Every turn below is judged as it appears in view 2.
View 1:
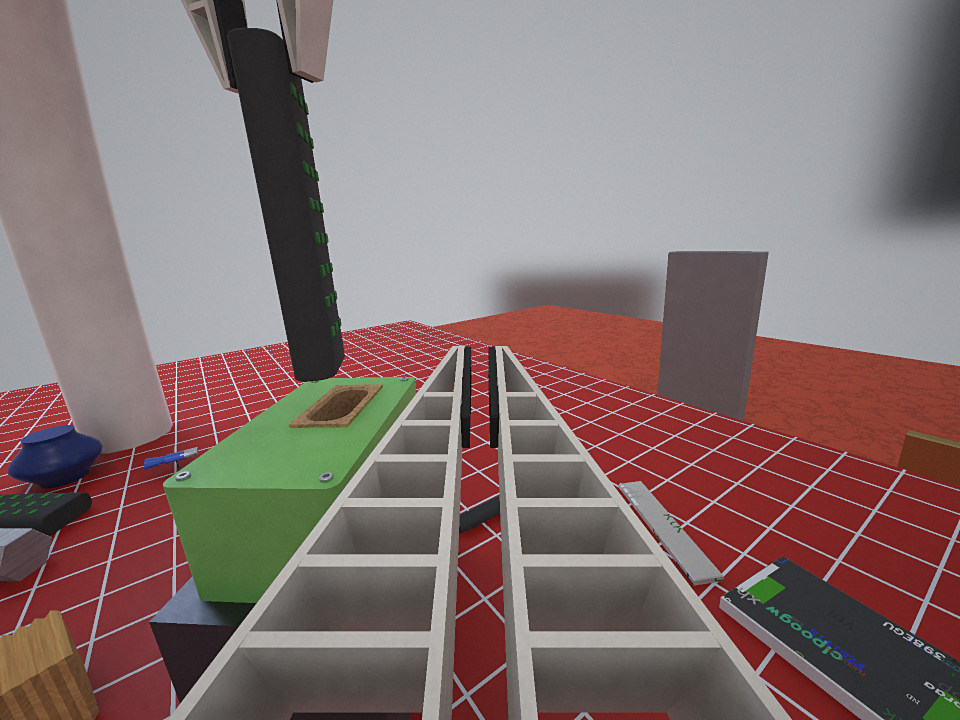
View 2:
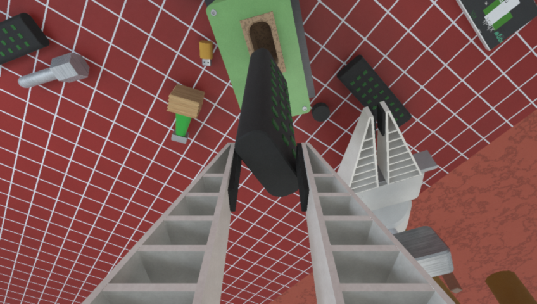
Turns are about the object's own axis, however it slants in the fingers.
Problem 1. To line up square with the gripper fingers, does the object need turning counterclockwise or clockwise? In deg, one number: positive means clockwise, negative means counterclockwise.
30
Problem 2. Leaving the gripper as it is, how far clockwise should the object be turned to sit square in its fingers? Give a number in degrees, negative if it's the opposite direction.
30
